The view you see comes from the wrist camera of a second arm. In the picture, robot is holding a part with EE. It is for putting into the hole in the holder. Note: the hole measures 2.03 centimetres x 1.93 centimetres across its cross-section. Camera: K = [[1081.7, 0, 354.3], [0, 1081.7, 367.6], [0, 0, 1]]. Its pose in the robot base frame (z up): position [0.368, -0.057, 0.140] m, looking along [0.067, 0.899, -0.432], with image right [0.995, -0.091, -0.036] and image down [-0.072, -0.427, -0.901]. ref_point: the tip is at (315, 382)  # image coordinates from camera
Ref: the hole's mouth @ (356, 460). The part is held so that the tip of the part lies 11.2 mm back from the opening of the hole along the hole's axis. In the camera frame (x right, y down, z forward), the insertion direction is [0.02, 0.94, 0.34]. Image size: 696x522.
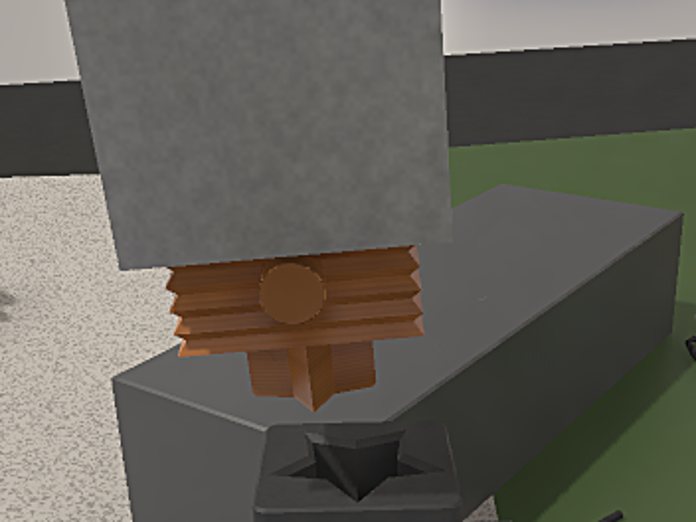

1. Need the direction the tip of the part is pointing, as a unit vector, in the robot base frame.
[0.06, 0.03, -1.00]

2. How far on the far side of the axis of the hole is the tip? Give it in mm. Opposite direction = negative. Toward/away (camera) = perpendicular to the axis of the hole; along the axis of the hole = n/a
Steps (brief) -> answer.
Tip at (315, 382), hole at (356, 460)
Gap along the axis ≈ 11.2 mm
Pushed straight in, it lands at (318, 459)
Its miss has a component of 2.8 px further from the camera
Scale that way ≈ 3.1 px/mm
Offset = 2.8 / 3.1 = 0.9 mm
Final answer: +0.9

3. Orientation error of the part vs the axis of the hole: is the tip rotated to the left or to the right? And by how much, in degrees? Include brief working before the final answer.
Tip at (315, 382)
30 mm back along its center line: (288, 162)
If it were straight, that would be at (306, 154)
The difference has a component of 17.3 px to the left
At about 8.24 px/mm, that's 17.3 / 8.24 = 2.1 mm
Its tail end leans asin(2.1 / 30) = 4° that way, so its tip points to the right
Final answer: 4° right

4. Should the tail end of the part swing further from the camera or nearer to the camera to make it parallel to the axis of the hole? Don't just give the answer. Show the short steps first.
If it were straight, the part would be seen about 69° from end-on
It's seen about 62° from end-on
Its tail end leans 69 - 62 = 7° nearer to the camera, so its tip points further from the camera
Final answer: Further

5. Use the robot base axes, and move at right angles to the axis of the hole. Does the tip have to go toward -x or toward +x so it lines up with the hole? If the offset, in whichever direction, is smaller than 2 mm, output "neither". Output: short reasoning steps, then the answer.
Move to the right ≈ 5.2 mm, along [1.00, -0.06, -0.02]
Move further from the camera ≈ -0.9 mm, along [0.06, 0.99, -0.10]
x: 5.2 × 1.0 + -0.9 × 0.06 = 5.1 mm
Final answer: +x

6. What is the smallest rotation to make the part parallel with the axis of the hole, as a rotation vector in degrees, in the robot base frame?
[-7, 4, 0]

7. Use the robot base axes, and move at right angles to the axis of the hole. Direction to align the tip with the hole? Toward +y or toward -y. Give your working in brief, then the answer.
Move to the right ≈ 5.2 mm, along [1.00, -0.06, -0.02]
Move further from the camera ≈ -0.9 mm, along [0.06, 0.99, -0.10]
y: 5.2 × -0.06 + -0.9 × 0.99 = -1.2 mm
Final answer: -y
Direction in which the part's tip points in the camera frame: [0.09, 0.88, 0.46]
